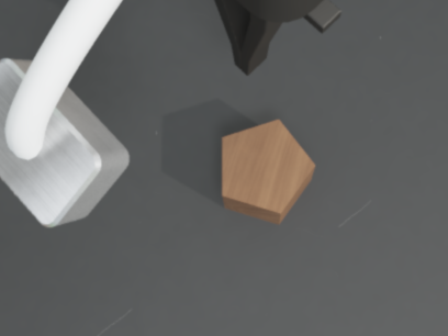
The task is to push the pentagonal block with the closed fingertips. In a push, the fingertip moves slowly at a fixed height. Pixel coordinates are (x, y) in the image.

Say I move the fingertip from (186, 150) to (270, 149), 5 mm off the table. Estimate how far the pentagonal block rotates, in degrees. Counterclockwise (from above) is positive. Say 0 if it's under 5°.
-50
